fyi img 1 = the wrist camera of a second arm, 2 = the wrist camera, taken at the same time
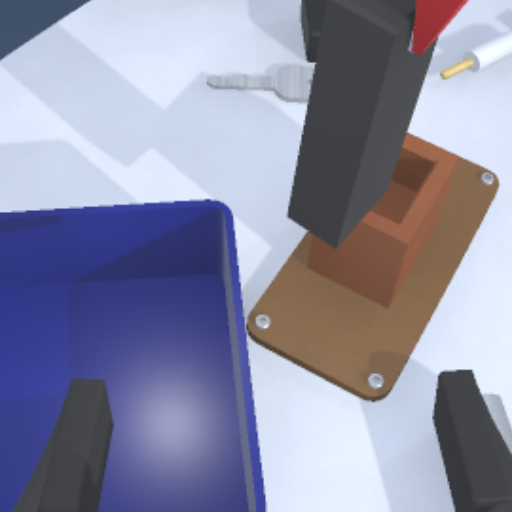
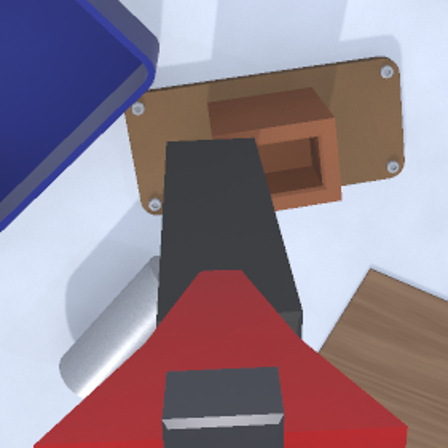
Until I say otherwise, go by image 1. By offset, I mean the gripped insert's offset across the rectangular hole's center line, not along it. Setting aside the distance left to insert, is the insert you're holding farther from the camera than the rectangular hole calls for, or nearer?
Nearer
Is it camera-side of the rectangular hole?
Yes.
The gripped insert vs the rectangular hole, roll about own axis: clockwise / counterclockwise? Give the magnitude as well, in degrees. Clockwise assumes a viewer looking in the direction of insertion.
Clockwise, 7°
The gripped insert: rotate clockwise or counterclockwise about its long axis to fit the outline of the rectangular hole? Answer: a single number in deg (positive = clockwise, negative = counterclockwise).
-7
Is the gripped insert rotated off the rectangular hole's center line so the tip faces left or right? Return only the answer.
Left
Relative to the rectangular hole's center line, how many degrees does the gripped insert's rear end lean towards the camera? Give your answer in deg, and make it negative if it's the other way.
1
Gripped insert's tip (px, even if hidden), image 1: (337, 205)
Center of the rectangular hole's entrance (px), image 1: (391, 177)
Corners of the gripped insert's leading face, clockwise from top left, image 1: (341, 166), (381, 192), (334, 246), (291, 218)
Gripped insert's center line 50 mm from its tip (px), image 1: (369, 87)
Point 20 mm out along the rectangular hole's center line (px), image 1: (402, 133)
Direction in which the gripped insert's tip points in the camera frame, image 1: [-0.11, 0.57, 0.81]
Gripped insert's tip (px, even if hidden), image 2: (211, 162)
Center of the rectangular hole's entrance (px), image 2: (278, 169)
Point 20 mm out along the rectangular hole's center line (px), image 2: (289, 196)
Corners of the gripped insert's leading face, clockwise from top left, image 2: (170, 143), (250, 139), (250, 180), (172, 184)
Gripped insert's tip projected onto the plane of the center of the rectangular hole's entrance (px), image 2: (210, 157)
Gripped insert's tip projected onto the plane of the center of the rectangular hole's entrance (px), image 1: (336, 213)
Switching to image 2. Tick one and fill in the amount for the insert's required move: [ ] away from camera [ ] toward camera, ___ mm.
Away from camera, 10.4 mm
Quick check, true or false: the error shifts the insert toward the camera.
True
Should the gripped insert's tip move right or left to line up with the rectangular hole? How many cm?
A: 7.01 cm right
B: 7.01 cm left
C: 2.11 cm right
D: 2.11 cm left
C
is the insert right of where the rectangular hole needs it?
no
